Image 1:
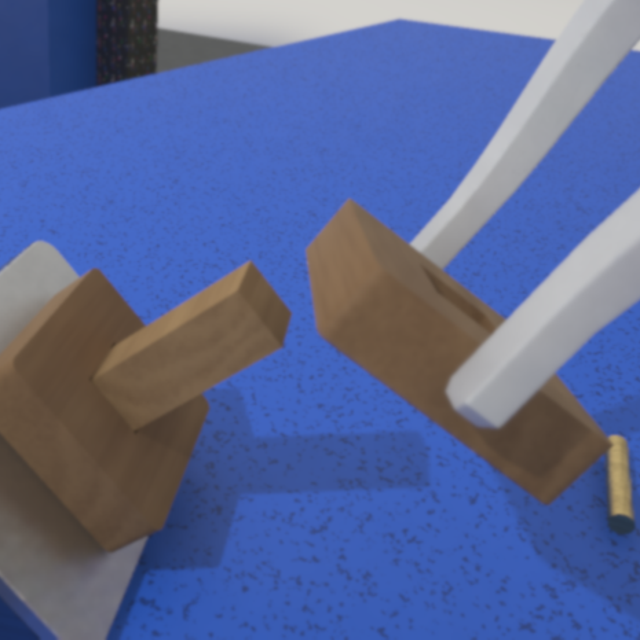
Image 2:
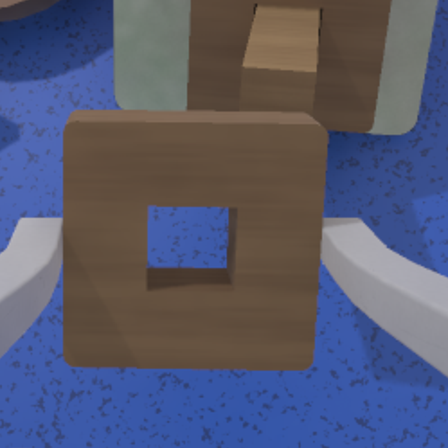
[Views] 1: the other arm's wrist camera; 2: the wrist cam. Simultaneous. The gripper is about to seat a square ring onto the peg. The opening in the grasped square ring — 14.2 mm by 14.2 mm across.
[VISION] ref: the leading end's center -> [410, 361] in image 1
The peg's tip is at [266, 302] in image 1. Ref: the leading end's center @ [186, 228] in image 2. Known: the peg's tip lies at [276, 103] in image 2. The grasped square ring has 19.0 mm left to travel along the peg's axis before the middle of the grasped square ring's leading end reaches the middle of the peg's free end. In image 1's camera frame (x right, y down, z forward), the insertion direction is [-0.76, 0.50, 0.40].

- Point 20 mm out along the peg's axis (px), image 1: [360, 246]
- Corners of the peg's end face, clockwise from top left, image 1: [251, 259], [292, 313], [282, 347], [237, 290]
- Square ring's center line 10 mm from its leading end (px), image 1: [453, 315]
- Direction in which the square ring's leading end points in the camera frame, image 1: [-0.60, 0.75, 0.26]
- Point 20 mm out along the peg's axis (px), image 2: [269, 152]
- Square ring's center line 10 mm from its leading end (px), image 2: [190, 245]
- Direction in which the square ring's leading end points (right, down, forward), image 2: [0.01, -0.23, 0.97]
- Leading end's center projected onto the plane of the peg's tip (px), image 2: [200, 177]
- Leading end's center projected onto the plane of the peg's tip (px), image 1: [312, 411]
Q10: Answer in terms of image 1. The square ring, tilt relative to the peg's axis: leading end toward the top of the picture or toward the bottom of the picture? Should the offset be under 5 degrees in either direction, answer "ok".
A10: Down
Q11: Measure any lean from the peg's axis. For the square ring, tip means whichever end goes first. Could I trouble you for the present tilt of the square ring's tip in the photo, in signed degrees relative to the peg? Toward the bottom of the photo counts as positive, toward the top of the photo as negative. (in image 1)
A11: +18.4°
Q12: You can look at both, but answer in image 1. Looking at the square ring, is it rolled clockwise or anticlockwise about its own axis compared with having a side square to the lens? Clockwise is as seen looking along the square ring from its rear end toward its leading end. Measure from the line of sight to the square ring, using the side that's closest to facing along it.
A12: Anticlockwise
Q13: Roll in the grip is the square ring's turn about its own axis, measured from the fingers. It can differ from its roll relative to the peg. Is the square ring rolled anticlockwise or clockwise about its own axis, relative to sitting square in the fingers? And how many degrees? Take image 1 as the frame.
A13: Clockwise, 0.8 degrees
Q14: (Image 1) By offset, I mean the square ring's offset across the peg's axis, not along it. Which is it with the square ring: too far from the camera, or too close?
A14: Too close to the camera, 5.7 mm.
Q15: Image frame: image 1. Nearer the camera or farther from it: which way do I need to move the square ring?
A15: Farther from it.
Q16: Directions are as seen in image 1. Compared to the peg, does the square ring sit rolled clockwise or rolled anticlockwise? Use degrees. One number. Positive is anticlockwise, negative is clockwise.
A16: 1.0
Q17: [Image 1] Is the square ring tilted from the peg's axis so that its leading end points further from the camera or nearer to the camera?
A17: Nearer
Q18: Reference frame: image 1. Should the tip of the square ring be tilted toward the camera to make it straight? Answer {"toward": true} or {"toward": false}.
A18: {"toward": false}
